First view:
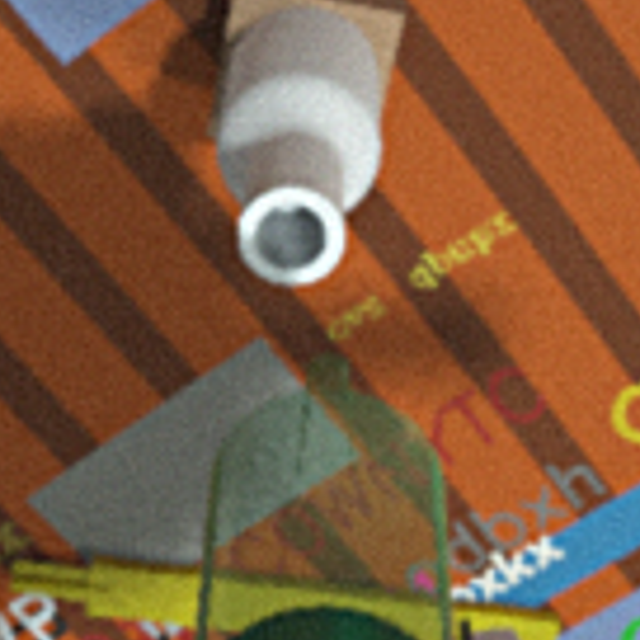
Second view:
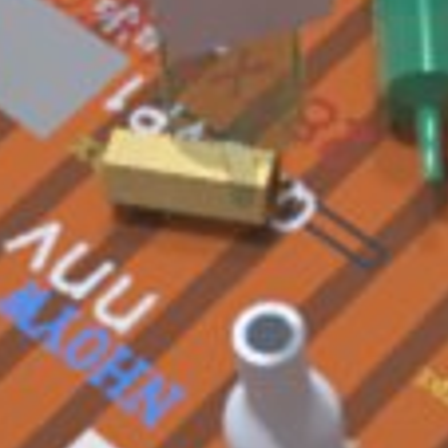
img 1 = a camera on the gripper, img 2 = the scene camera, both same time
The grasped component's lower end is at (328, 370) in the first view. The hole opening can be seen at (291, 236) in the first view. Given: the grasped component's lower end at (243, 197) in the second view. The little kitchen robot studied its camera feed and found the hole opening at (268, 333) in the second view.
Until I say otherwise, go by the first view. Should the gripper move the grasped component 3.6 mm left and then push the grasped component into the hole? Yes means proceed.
No. Swing the grasped component's tail end 3 degrees to the near side, pivoting on its leading end. Then make that move, and guide it straight in.
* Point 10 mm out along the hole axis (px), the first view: (287, 282)
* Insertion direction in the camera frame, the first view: [-0.02, -0.64, 0.77]
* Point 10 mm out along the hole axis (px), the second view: (261, 293)
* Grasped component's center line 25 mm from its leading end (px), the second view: (232, 73)
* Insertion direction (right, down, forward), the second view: [0.03, 0.60, 0.80]
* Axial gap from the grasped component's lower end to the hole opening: 26.8 mm
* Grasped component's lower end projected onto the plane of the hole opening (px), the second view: (262, 310)
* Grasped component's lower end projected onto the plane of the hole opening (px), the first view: (331, 236)
